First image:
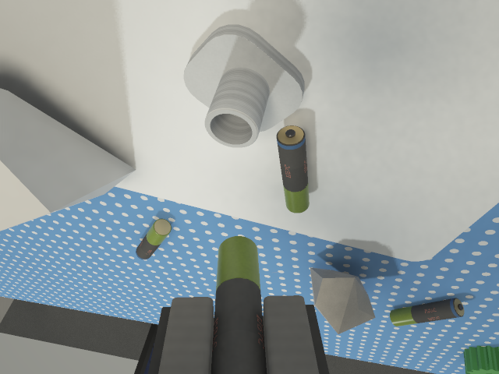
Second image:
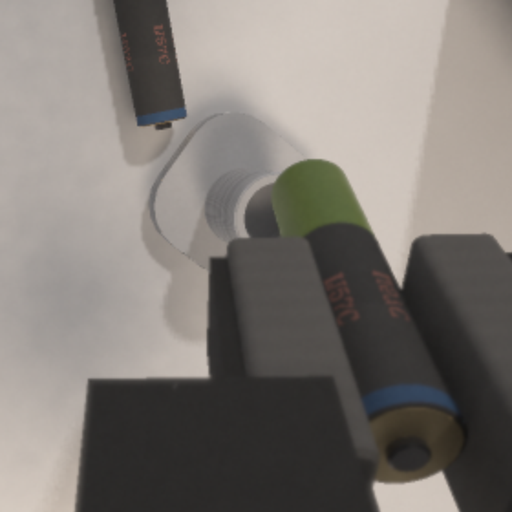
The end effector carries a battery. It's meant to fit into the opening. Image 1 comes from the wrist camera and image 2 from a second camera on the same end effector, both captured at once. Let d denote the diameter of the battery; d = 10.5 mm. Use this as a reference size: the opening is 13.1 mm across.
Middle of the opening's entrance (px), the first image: [231, 129]
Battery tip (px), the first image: [238, 251]
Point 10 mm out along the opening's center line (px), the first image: [223, 154]
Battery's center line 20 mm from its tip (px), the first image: [238, 307]
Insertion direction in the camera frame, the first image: [0.21, -0.79, 0.58]
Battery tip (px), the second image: [309, 191]
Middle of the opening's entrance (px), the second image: [277, 217]
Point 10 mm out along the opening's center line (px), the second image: [299, 223]
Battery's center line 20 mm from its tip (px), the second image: [342, 279]
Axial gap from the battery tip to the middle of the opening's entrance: 35.3 mm
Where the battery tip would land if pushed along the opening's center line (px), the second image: [225, 176]
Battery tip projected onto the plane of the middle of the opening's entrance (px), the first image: [262, 152]

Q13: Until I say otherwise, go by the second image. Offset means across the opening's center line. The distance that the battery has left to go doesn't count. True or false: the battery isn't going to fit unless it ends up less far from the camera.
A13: False

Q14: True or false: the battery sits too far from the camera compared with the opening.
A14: False

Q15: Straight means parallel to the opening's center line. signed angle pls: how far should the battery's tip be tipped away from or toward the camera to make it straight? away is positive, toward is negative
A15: -6°

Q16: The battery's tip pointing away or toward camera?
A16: away

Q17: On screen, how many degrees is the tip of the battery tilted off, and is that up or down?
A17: 27°, up

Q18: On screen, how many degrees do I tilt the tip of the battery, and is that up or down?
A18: 27°, down

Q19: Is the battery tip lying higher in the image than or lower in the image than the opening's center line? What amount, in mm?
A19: 5.1 mm higher

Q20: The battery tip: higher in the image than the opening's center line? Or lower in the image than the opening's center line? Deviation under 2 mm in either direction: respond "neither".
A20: Higher
